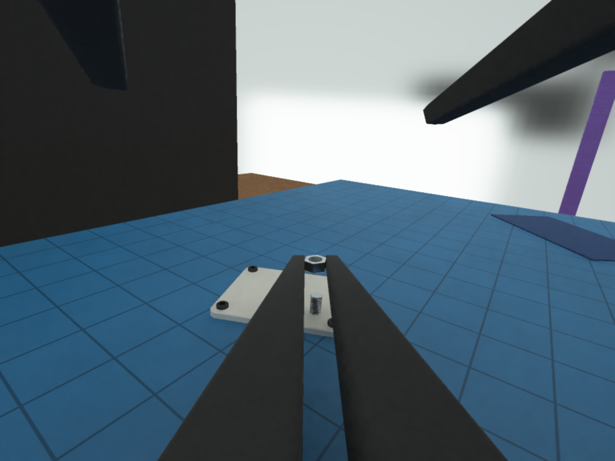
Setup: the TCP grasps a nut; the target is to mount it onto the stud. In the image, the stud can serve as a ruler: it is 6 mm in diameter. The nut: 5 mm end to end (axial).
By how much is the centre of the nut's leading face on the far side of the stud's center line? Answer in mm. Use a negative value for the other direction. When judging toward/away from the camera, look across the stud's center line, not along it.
-0.2
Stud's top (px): [316, 294]
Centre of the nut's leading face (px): [315, 269]
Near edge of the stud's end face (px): [316, 297]
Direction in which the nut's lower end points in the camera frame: [0.00, 0.95, 0.32]
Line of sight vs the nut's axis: 64.8°
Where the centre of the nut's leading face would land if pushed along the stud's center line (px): [313, 294]
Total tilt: 3.1°
